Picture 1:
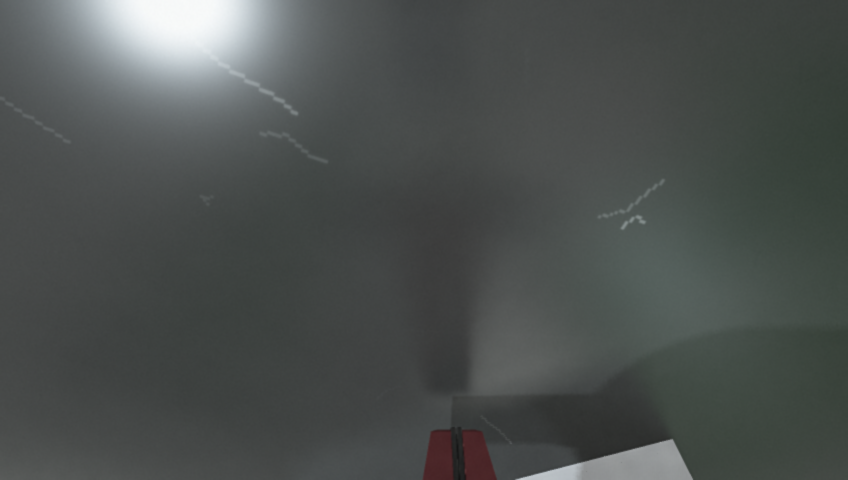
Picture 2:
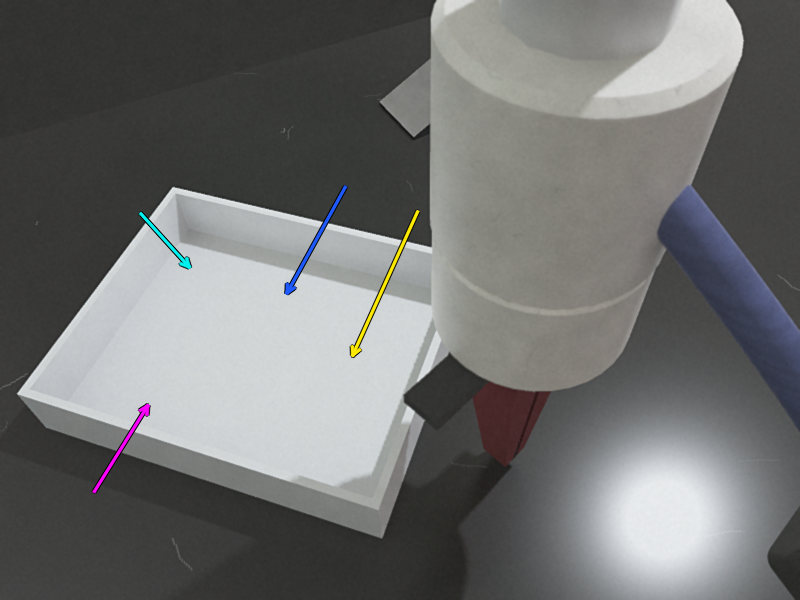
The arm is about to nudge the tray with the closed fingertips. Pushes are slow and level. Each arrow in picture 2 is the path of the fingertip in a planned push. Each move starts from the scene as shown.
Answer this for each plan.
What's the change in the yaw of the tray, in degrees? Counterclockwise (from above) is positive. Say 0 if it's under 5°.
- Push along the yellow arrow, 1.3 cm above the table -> -26
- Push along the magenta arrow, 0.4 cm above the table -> -12
